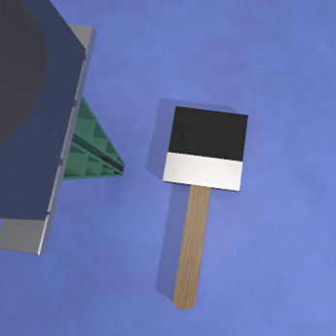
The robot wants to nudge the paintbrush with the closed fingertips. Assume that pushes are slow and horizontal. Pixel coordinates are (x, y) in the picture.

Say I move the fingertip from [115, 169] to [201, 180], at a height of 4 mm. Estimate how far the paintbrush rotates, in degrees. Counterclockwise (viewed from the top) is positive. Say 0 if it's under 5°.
0
